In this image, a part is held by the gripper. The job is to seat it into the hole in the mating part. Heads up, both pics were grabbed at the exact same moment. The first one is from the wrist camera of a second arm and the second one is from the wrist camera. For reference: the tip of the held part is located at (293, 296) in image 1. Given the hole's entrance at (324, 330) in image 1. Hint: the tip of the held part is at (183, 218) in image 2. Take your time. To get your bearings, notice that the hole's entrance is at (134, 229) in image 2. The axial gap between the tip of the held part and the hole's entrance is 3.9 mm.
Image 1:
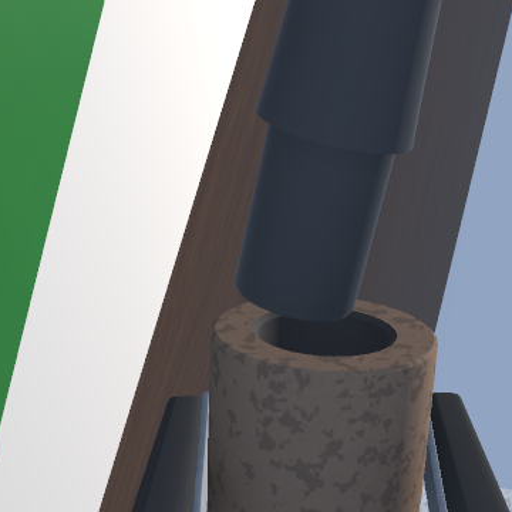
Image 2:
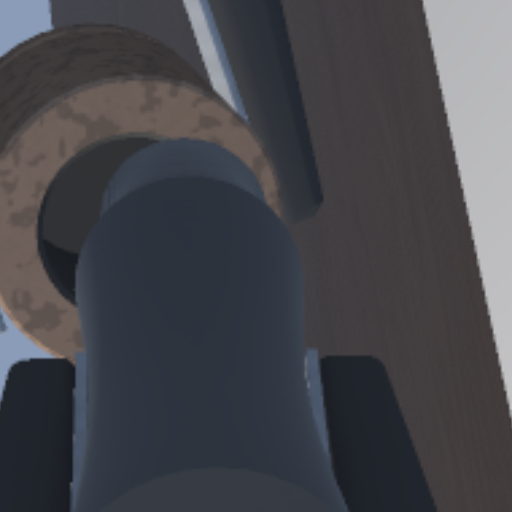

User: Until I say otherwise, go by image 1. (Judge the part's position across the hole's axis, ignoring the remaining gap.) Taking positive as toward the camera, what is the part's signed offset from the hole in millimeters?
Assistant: +0.9 mm

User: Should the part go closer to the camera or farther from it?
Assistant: Farther

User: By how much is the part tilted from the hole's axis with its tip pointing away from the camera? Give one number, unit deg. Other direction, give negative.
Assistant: 2.3

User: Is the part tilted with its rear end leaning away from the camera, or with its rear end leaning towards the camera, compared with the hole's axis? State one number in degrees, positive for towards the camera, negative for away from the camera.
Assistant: 2.3

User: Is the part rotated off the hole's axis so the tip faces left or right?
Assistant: left

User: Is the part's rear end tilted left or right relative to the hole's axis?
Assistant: right
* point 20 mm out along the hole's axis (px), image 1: (337, 144)
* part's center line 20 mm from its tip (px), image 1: (338, 111)
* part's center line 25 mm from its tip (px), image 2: (191, 316)
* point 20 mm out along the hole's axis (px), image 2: (183, 302)
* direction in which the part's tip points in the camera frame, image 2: [-0.01, -0.36, 0.93]
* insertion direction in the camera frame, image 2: [-0.19, -0.35, 0.92]
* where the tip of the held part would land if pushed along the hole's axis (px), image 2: (174, 205)
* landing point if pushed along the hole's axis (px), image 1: (291, 331)
